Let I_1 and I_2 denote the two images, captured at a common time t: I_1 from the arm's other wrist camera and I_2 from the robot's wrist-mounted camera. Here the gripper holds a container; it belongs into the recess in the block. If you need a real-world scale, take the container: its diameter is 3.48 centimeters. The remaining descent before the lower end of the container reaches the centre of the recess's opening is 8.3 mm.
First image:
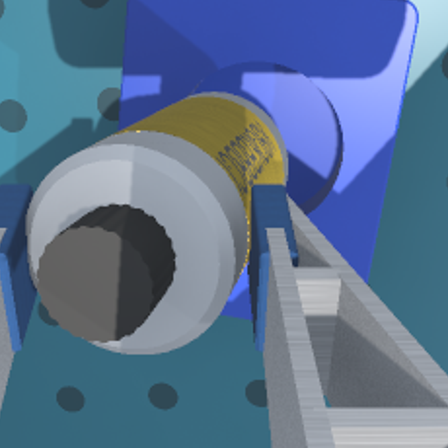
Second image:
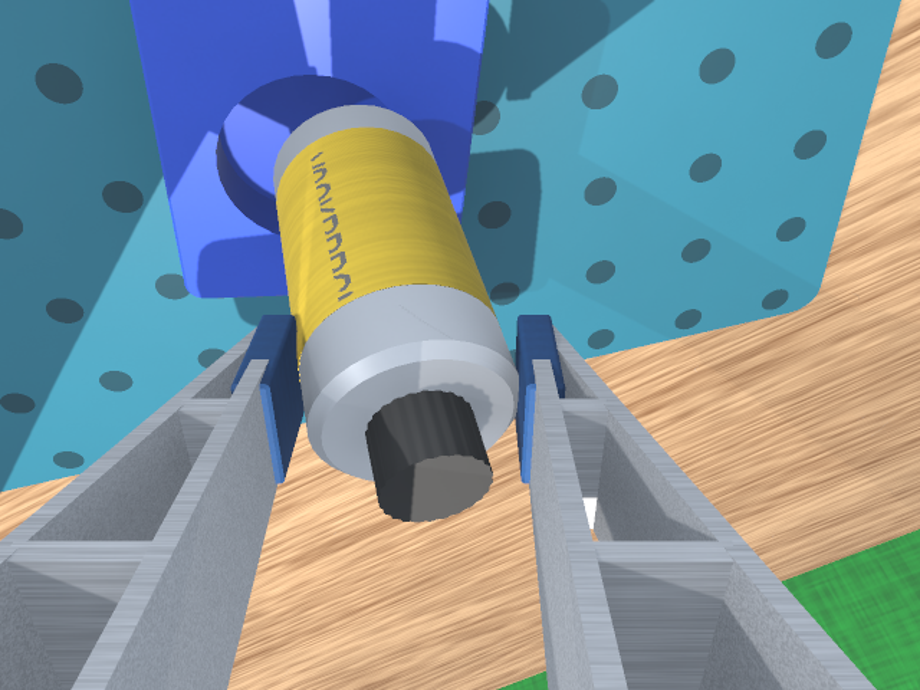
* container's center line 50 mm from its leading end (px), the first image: (158,221)
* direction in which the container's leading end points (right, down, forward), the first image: [0.24, -0.27, 0.93]
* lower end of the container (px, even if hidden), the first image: (217,163)

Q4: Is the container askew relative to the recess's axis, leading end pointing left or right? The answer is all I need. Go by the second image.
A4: left
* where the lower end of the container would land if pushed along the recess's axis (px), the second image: (351,153)
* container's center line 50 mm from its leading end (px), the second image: (396,336)
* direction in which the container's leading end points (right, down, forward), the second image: [-0.24, -0.72, 0.66]
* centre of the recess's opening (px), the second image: (314,165)
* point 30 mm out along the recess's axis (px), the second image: (321,246)
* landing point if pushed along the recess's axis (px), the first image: (222,155)

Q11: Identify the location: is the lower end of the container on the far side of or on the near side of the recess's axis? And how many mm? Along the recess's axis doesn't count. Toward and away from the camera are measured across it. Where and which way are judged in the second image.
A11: near side, 2.4 mm

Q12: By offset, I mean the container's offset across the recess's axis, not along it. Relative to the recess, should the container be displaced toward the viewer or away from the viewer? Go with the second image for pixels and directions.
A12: Away from the viewer
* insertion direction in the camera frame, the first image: [0.17, -0.31, 0.94]
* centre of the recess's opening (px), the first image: (256,148)
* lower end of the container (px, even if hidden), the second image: (354,173)
